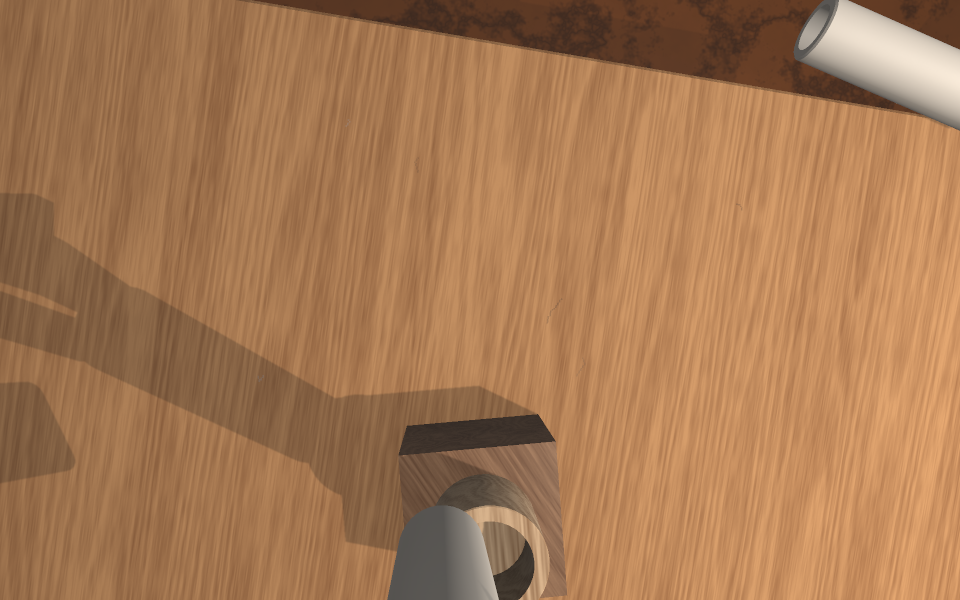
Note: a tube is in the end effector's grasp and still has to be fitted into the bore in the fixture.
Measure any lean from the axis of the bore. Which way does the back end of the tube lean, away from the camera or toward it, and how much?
Toward the camera, 7 degrees.
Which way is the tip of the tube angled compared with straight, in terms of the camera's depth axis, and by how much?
Away from the camera, 7°
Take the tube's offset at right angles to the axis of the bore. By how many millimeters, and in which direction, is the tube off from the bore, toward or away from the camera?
8.3 mm toward the camera
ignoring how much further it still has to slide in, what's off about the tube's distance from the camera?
it's too close
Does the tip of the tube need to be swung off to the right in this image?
Yes.
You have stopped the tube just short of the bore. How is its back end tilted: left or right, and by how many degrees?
Right, 2°
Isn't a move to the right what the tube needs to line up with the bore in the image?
Yes
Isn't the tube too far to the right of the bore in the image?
No
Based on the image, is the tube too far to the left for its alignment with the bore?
Yes
